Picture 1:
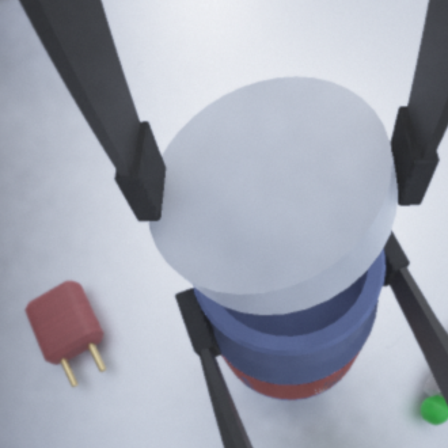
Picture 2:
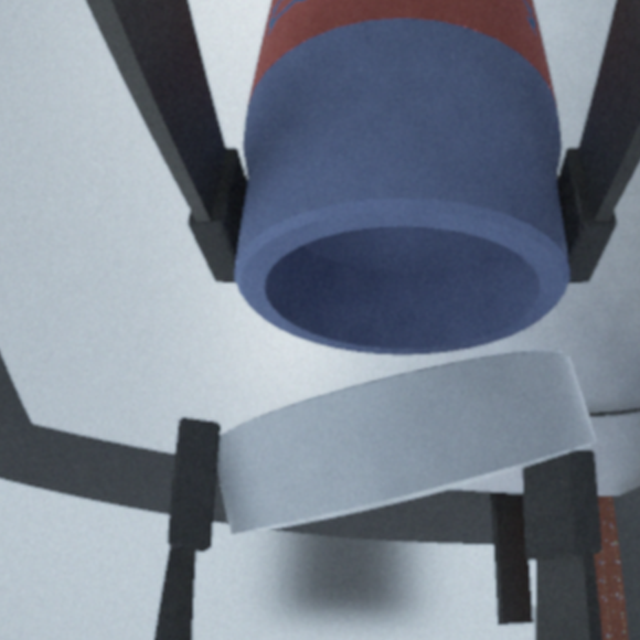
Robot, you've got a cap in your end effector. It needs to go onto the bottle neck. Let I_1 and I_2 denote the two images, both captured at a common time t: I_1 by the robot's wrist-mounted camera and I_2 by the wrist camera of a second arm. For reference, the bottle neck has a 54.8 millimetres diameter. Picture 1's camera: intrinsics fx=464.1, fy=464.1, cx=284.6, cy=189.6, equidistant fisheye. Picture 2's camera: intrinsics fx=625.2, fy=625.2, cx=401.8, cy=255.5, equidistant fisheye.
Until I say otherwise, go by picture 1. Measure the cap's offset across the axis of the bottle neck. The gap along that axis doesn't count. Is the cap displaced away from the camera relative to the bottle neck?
Yes
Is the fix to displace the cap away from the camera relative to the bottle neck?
No
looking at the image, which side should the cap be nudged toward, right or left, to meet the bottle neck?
right
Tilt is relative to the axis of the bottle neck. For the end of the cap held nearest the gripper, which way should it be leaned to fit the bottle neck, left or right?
right
